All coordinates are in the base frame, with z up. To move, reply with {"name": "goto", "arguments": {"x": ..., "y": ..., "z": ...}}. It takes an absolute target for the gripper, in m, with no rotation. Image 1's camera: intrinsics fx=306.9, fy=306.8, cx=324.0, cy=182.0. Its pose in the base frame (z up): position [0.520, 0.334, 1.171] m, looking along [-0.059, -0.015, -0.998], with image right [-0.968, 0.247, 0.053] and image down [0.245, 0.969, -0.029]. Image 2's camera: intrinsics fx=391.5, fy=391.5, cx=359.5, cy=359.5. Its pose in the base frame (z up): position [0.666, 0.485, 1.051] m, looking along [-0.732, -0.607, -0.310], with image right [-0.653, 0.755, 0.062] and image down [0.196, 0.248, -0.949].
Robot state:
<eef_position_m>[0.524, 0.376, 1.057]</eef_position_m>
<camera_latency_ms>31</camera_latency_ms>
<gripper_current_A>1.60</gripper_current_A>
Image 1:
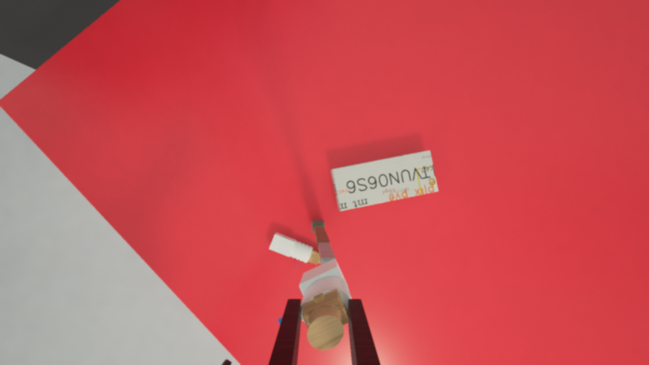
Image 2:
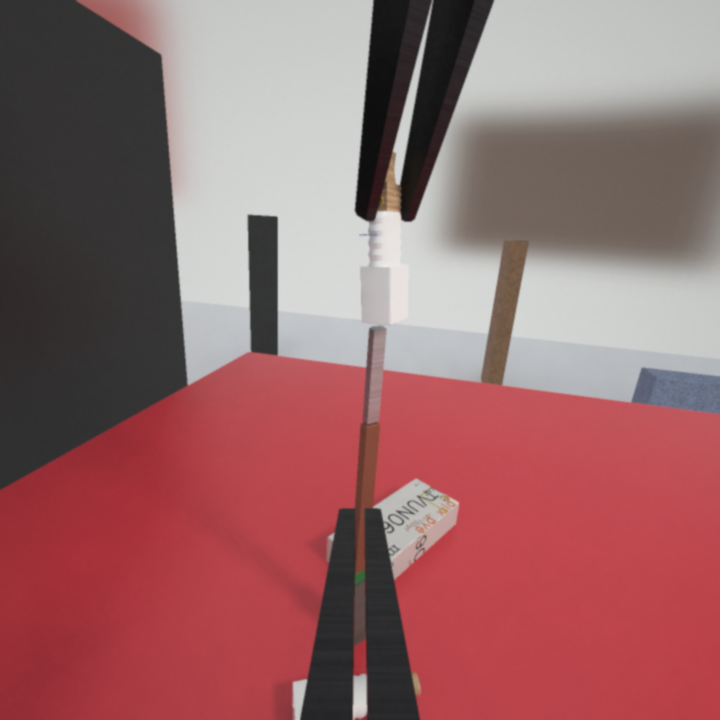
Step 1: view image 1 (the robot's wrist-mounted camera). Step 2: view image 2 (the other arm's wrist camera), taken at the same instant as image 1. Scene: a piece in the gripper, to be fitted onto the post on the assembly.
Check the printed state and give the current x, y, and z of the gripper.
[0.524, 0.376, 1.057]

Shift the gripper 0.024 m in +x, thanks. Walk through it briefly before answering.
Now at [0.524, 0.376, 1.057]
Move by [0.024, 0.000, 0.000]
x: 0.524 + 0.024 = 0.548
y: 0.376 + 0.000 = 0.376
z: 1.057 + 0.000 = 1.057
So: {"name": "goto", "arguments": {"x": 0.548, "y": 0.376, "z": 1.057}}

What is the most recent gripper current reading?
1.60 A
